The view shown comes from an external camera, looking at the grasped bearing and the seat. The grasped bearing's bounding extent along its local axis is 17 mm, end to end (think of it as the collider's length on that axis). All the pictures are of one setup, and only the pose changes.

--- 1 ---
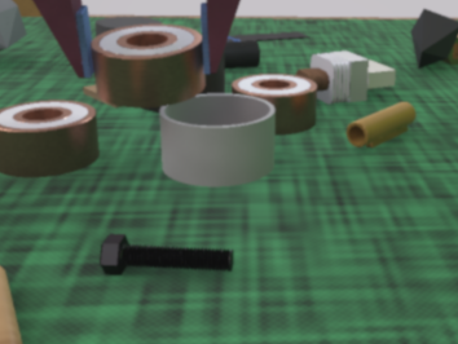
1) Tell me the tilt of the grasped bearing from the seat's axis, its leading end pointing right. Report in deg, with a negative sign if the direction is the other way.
+2

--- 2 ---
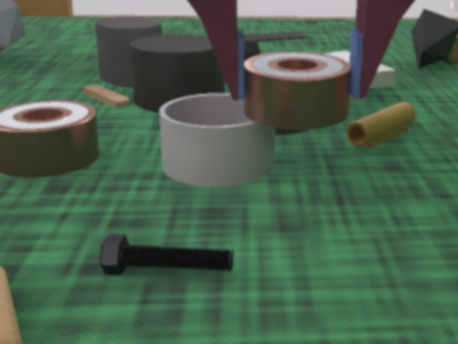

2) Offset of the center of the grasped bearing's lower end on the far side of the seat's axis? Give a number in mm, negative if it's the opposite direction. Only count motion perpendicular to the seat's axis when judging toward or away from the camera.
-4.7

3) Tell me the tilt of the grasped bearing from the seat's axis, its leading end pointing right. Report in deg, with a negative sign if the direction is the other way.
0

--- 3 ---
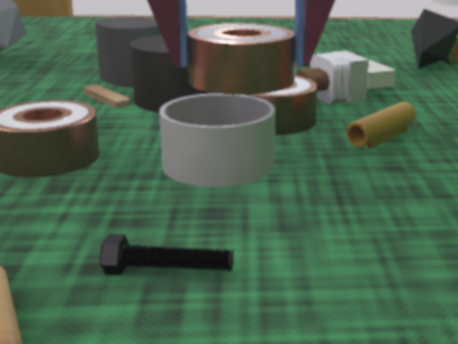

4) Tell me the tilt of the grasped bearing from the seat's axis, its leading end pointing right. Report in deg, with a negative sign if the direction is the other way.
0

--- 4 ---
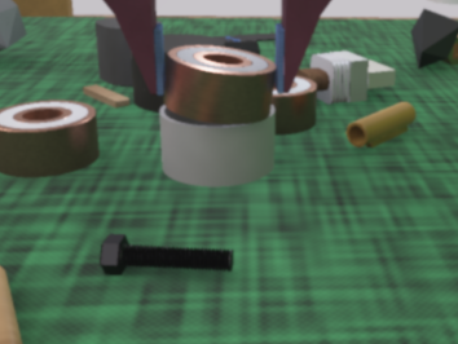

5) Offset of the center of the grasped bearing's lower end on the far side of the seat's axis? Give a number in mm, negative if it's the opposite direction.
-4.9

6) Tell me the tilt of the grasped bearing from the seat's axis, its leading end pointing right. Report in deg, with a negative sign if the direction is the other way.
-7

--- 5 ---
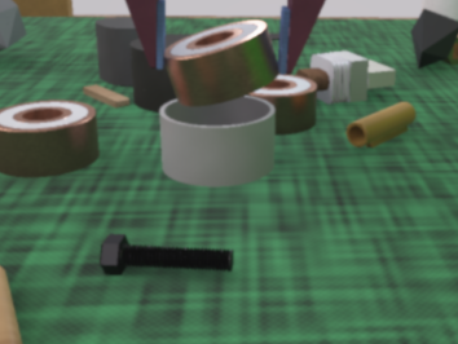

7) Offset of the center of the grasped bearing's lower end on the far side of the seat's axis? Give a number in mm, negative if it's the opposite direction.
-1.5

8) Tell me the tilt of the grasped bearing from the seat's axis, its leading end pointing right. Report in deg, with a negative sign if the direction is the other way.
+16

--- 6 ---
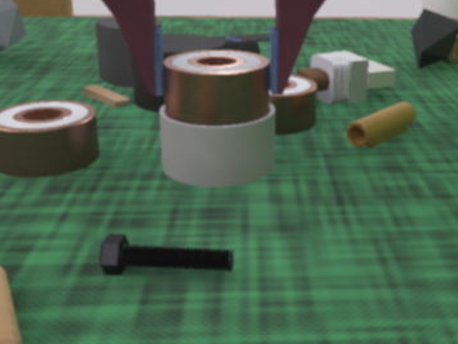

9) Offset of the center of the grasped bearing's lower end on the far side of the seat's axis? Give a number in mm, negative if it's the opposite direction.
0.0

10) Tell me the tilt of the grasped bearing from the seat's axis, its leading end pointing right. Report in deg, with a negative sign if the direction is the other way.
0

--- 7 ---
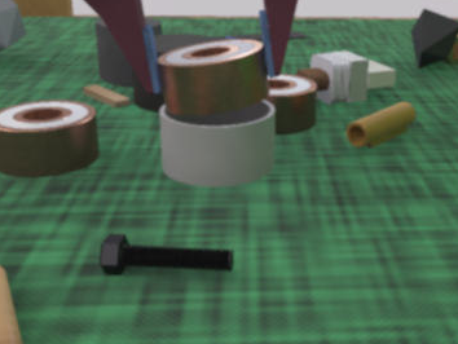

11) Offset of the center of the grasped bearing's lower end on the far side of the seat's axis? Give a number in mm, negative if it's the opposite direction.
-0.1

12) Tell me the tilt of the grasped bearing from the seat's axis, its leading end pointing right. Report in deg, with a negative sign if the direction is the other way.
+8

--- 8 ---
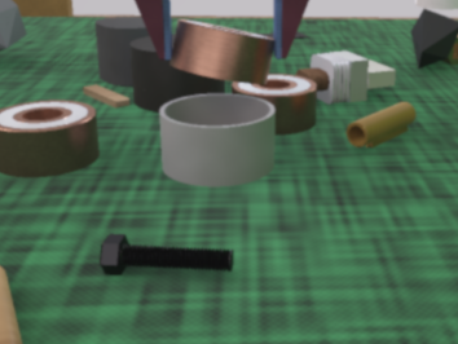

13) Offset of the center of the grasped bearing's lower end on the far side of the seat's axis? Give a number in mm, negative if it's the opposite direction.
+19.2

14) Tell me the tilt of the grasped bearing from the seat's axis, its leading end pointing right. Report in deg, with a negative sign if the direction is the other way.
-12
